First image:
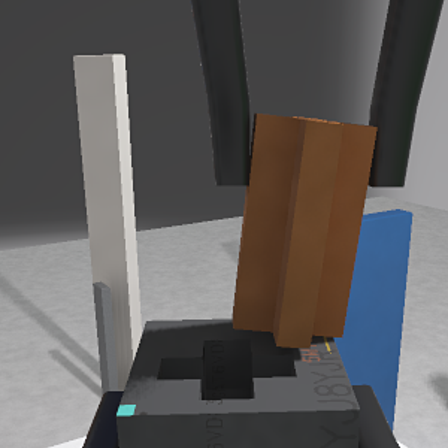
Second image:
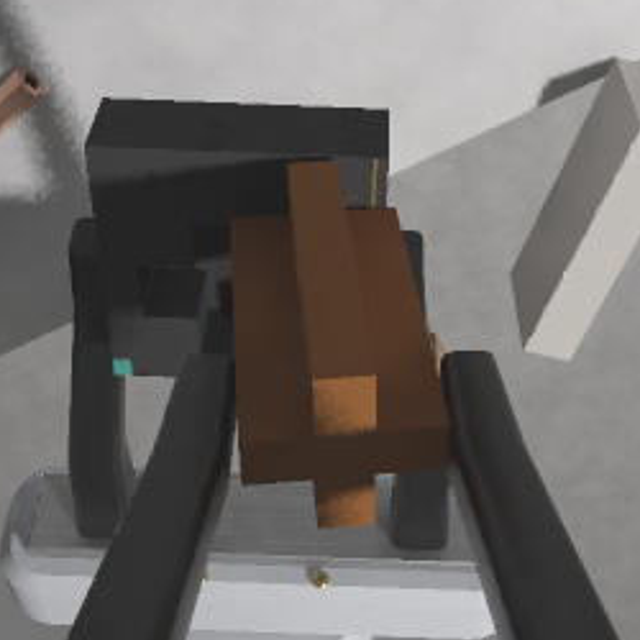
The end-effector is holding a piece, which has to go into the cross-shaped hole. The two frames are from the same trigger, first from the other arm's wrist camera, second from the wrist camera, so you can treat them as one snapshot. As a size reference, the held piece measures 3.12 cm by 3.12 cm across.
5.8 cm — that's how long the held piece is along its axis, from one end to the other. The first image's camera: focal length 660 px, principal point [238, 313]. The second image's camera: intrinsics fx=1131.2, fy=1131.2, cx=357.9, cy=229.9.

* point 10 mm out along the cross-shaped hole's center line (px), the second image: [223, 328]

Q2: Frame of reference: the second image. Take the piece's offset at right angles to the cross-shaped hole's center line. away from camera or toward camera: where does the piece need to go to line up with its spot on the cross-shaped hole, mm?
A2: away from camera, 21 mm

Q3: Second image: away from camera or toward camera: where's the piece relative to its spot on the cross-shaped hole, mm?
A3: toward camera, 21 mm

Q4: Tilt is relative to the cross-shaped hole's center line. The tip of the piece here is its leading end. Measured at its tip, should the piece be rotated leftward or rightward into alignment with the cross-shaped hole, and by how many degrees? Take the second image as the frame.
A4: Rightward, 7.0°
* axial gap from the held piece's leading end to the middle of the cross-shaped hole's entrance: 3 mm

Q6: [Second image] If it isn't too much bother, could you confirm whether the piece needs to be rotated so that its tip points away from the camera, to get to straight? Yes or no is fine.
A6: No

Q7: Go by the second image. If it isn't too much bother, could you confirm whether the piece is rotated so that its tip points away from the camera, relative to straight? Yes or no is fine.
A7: Yes
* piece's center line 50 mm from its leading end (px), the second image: [340, 418]
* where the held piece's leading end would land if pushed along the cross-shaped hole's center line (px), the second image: [314, 223]
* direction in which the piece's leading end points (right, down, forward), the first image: [-0.11, 0.94, 0.31]

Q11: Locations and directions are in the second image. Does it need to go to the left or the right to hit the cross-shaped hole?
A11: left
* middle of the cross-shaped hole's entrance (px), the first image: [226, 367]
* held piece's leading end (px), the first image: [286, 328]

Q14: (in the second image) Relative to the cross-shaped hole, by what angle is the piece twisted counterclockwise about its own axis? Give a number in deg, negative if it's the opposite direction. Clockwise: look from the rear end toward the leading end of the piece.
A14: 2.1

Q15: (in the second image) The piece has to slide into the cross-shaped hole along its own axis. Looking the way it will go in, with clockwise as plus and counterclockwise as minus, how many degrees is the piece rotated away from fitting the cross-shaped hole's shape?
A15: -2.1°
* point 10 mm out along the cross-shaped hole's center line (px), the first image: [225, 332]
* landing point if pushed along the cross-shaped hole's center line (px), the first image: [286, 336]
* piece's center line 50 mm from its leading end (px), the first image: [310, 151]
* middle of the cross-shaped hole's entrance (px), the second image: [228, 295]
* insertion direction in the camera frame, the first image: [0.02, 0.93, 0.36]
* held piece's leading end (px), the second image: [314, 232]

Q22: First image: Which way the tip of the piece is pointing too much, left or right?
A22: It points too much to the left.
